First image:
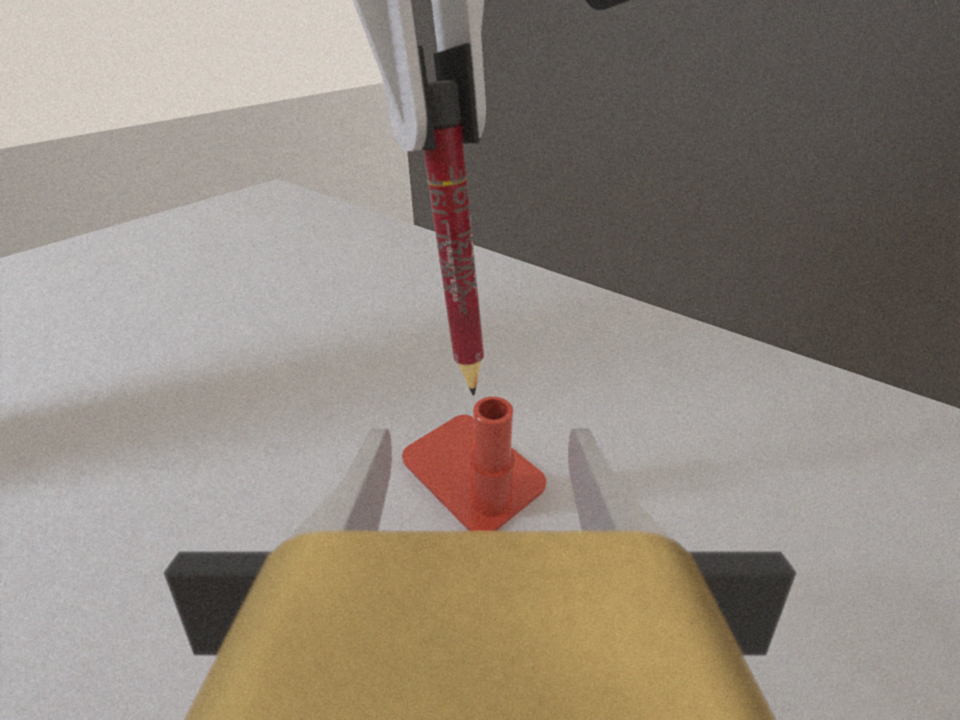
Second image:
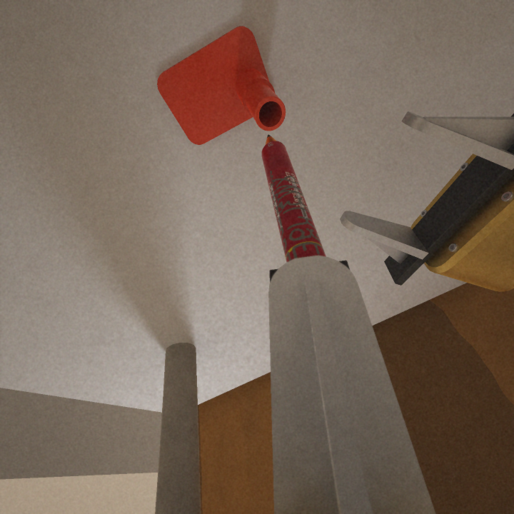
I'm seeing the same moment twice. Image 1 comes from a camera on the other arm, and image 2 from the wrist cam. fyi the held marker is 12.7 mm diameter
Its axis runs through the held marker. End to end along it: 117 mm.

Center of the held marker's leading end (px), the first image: (473, 394)
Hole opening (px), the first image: (493, 409)
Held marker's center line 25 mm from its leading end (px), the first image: (467, 346)
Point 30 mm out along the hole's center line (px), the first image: (494, 355)
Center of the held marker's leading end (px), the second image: (268, 135)
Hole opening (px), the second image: (270, 114)
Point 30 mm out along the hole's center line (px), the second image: (284, 134)
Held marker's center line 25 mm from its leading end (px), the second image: (275, 158)
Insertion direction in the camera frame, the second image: [-0.19, -0.70, 0.69]
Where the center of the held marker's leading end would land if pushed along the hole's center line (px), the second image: (265, 130)
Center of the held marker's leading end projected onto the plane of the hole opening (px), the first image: (473, 409)
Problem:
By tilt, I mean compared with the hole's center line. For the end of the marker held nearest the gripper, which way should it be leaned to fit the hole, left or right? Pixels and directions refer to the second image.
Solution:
right
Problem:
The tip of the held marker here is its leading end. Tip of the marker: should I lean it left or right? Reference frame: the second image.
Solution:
Left.
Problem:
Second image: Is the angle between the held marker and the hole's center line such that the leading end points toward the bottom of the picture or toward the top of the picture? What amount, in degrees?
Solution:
3 deg up
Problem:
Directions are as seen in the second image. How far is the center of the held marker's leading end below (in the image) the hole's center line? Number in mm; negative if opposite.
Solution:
+8
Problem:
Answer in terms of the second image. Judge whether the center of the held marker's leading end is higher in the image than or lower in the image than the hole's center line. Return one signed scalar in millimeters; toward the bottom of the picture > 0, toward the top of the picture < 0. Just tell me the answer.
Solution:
+8
